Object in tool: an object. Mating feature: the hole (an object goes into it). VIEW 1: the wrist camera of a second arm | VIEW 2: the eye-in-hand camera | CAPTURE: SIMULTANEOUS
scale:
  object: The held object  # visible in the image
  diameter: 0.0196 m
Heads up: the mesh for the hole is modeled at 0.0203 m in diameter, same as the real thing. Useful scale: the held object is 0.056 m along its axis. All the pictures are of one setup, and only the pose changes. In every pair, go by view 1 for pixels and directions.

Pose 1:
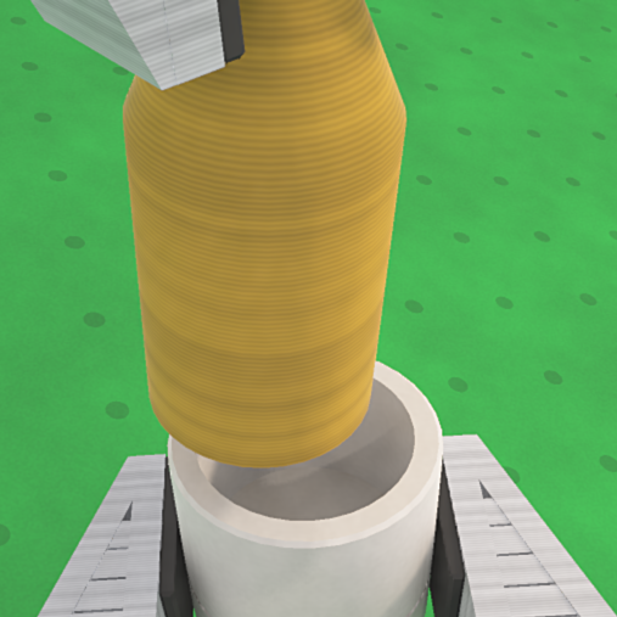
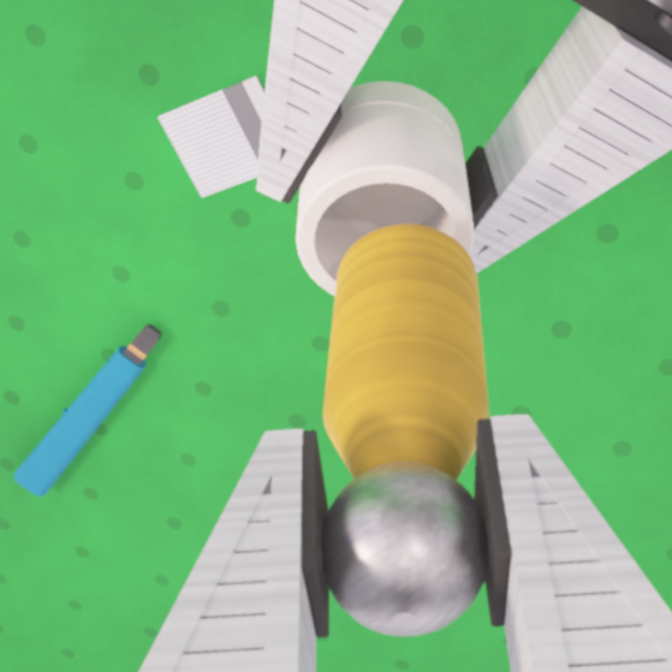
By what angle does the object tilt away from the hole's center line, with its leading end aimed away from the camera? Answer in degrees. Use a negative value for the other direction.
2
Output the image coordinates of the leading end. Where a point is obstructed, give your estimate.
(259, 386)
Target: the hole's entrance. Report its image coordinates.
(304, 434)
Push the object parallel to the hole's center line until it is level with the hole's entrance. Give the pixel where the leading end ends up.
(263, 432)

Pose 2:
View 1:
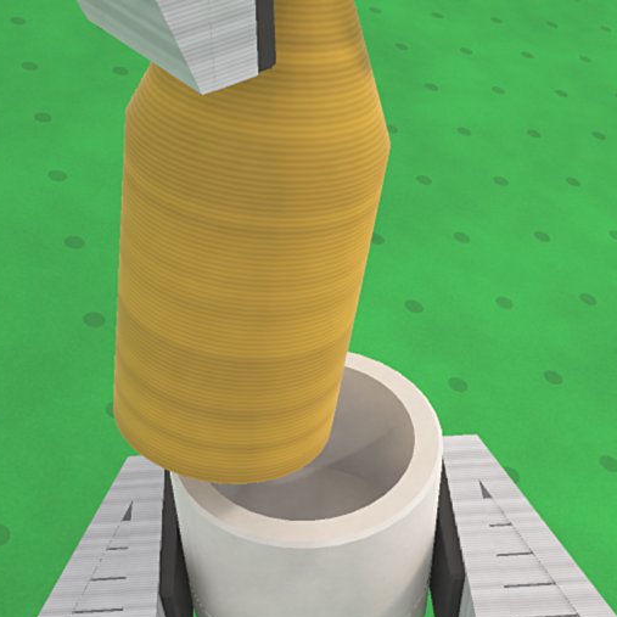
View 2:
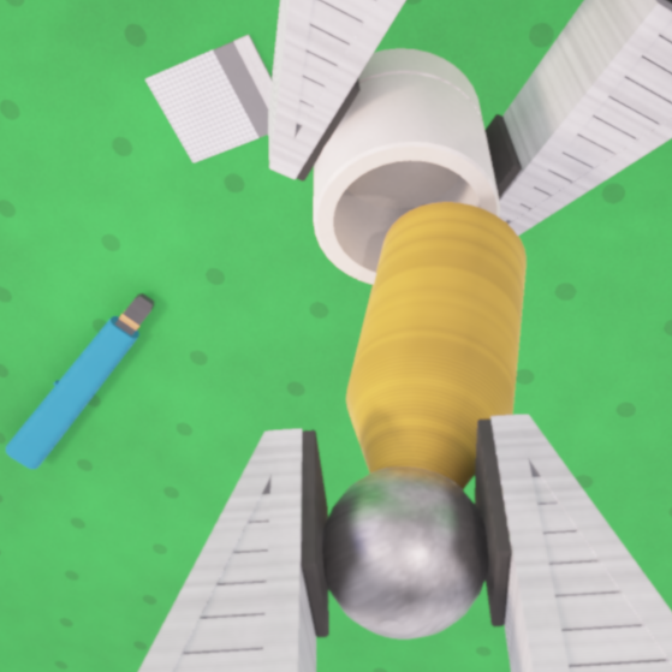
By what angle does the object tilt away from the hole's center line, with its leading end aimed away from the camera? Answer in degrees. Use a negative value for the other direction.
-6
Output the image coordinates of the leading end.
(223, 413)
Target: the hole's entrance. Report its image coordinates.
(304, 434)
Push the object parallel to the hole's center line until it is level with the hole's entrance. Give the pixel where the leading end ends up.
(225, 439)

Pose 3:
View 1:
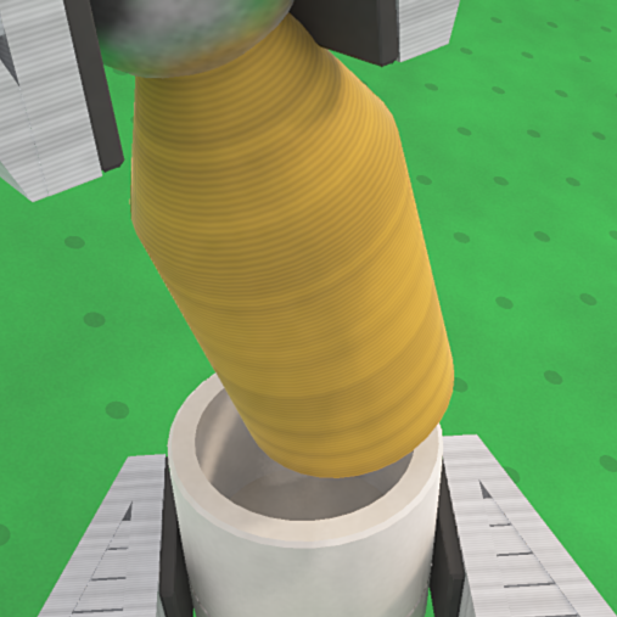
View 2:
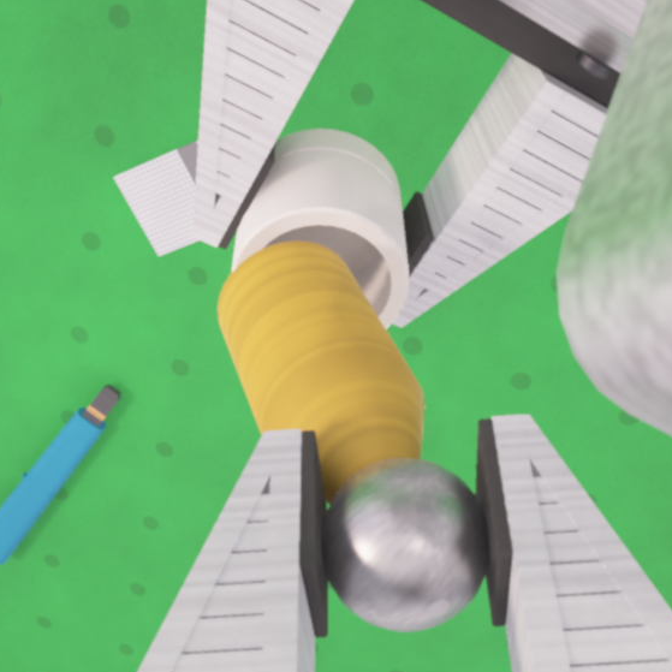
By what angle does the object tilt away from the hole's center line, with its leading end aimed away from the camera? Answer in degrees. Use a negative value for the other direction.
12
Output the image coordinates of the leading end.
(346, 386)
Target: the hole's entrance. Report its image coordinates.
(304, 434)
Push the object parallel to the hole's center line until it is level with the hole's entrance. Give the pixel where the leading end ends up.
(346, 414)

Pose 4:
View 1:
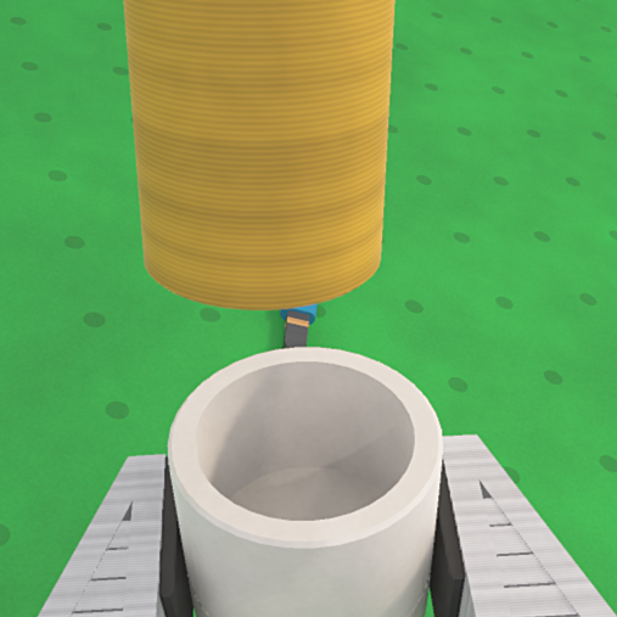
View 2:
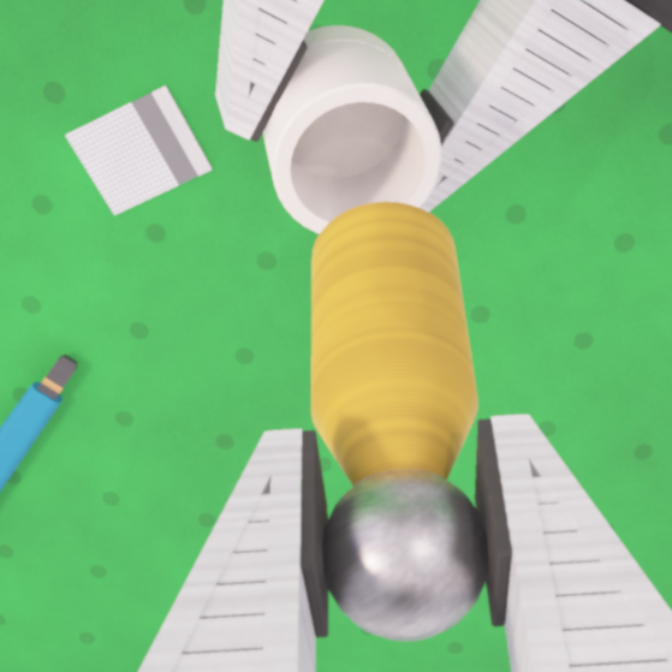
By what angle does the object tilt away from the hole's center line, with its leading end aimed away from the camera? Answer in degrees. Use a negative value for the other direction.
-11
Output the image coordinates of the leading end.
(262, 259)
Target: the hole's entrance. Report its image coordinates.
(304, 434)
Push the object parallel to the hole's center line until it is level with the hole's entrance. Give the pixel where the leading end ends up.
(271, 407)

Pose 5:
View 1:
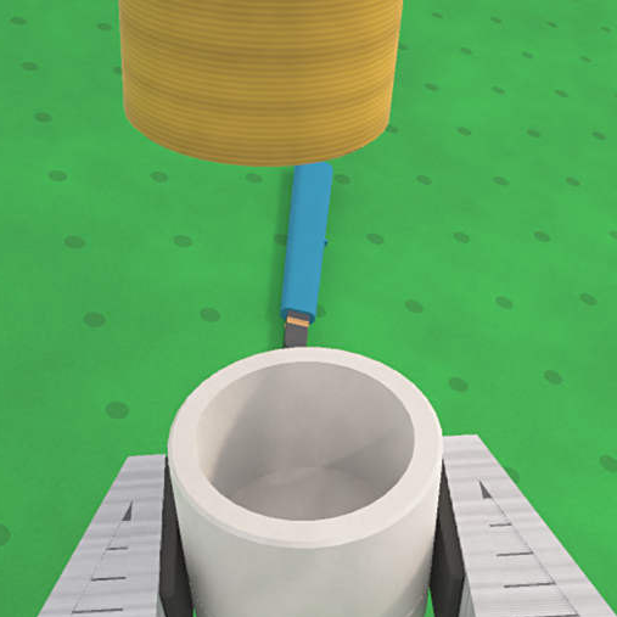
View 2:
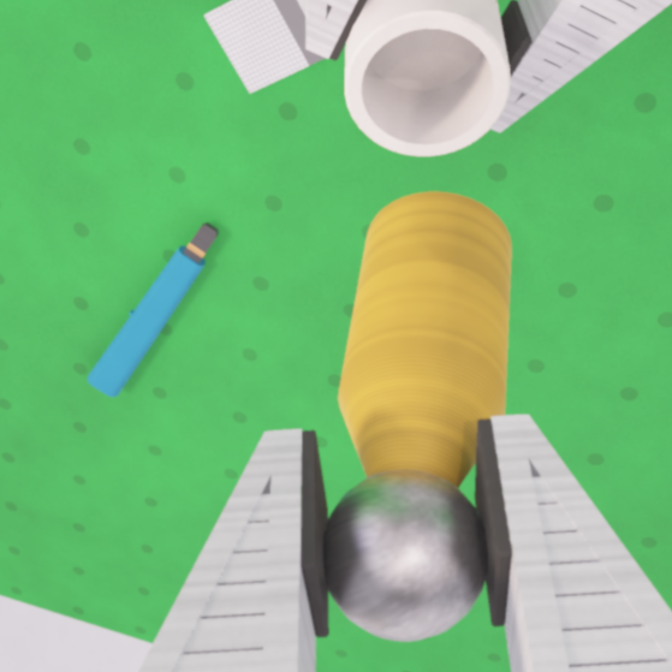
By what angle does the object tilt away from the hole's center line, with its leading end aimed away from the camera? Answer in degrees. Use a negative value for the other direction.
-5
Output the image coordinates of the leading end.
(257, 112)
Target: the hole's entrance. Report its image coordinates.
(304, 434)
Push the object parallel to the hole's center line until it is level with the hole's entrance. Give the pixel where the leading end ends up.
(275, 405)

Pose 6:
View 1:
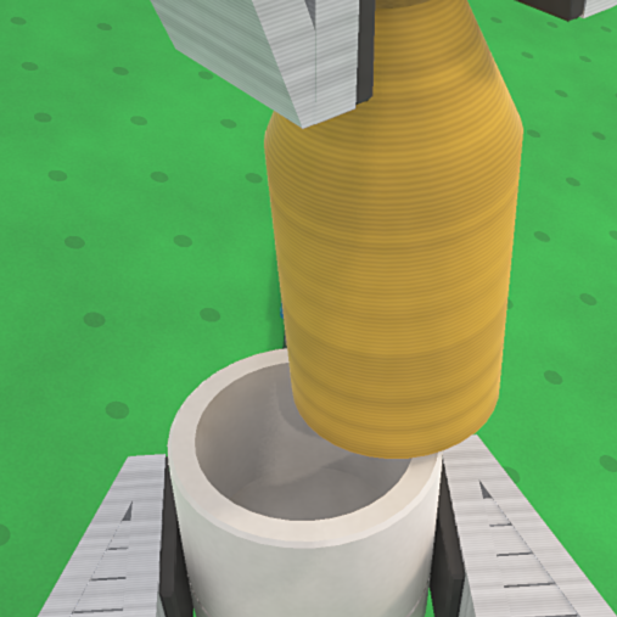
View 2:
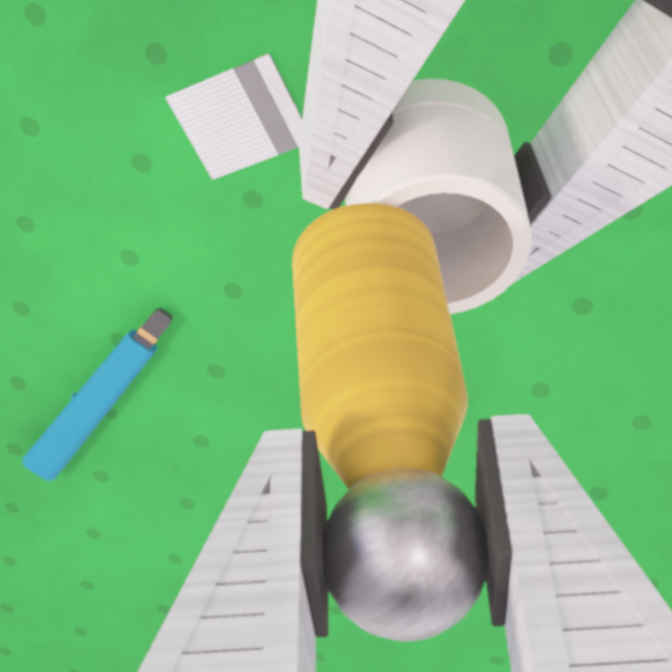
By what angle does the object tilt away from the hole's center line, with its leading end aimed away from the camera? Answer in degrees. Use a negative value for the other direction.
2
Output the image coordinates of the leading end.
(394, 384)
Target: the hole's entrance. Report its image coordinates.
(304, 434)
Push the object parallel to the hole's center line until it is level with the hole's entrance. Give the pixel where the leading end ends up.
(394, 389)
